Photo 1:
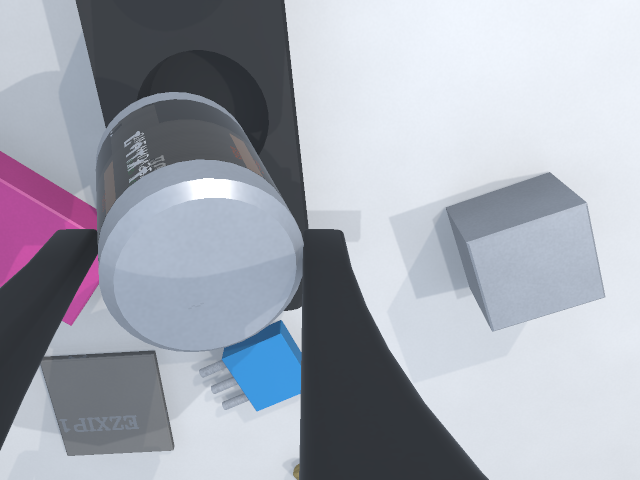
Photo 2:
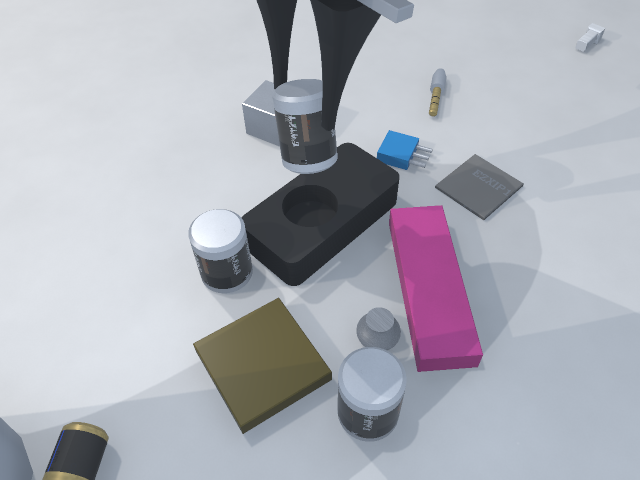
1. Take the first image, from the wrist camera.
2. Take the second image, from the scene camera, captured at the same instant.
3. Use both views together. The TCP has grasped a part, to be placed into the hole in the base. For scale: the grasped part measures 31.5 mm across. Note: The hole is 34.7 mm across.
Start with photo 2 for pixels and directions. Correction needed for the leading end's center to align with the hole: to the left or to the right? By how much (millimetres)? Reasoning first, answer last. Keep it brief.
Leading end at (310,162), hole at (310,205)
Gap along the axis ≈ 35.6 mm
Pushed straight in, it lands at (312,204)
Its miss has a component of 2.0 px to the right
Scale that way ≈ 1.63 px/mm
Offset = 2.0 / 1.63 = 1.2 mm
So: 1.2 mm left

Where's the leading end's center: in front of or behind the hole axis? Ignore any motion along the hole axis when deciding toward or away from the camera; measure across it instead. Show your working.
Photo 2: leading end at (310,162), hole at (310,205)
Photo 1: leading end at (175,163), hole at (202,119)
Let g be the gap along the axis, d the offset away from photo 2's camera, and s the offset to the right in photo 2
s ≈ 1.2 mm
In photo 2 it looks 24.2 mm out along the axis: 0.66 g + 0.75 d = 24.2
In photo 1 it looks 0.7 mm across the axis (right is positive): 1.0 d + 0.02 s = 0.7
Solving: g = 35.9 mm, d = 0.7 mm
So: behind

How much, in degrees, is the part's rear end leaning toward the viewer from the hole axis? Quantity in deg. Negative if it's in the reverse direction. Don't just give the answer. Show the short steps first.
If it were straight, the part would be seen about 46° from end-on
It's seen about 64° from end-on
Its rear end leans 64 - 46 = 18° away from the viewer, so its leading end points toward the viewer
So: -18

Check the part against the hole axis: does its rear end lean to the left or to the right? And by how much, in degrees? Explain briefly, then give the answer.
Leading end at (310,162)
30 mm back along its center line: (304,112)
If it were straight, that would be at (308,121)
The difference has a component of 3.9 px to the left
At about 1.87 px/mm, that's 3.9 / 1.87 = 2.1 mm
Its rear end leans asin(2.1 / 30) = 4° that way, so its leading end points to the right
So: 4° left
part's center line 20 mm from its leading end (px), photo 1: (188,207)
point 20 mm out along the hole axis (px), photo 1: (188,138)
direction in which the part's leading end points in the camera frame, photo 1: [-0.29, -0.51, 0.81]
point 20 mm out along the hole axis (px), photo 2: (309,182)
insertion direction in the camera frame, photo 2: [0.02, 0.62, 0.79]
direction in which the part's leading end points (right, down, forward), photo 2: [0.10, 0.83, 0.55]
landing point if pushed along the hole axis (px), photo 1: (202,124)

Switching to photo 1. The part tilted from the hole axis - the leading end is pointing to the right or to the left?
left

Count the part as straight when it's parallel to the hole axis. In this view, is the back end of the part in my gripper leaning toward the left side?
No

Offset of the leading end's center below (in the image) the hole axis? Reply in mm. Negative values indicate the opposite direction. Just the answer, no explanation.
1.4
